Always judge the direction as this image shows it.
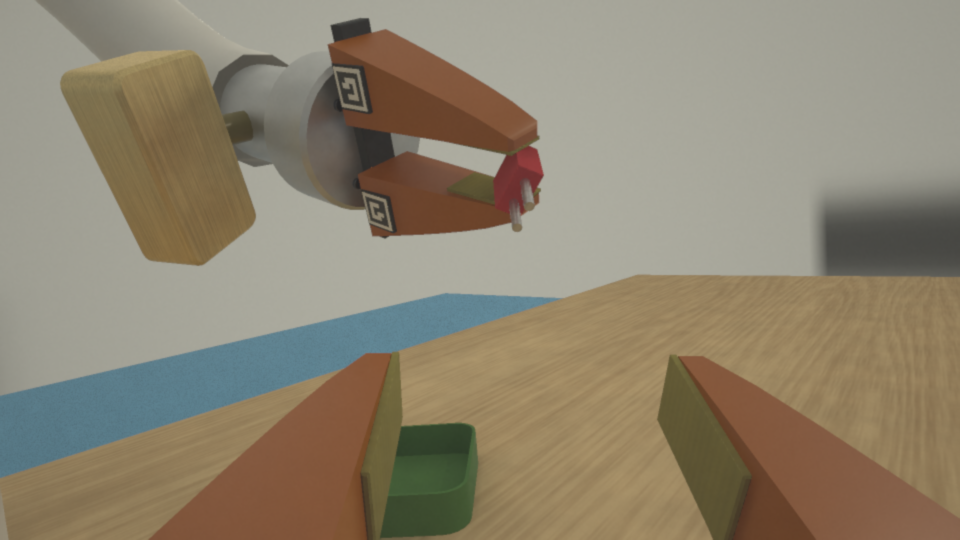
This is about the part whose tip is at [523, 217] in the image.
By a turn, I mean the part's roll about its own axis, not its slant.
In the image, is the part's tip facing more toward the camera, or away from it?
toward
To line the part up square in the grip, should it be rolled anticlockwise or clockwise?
anticlockwise
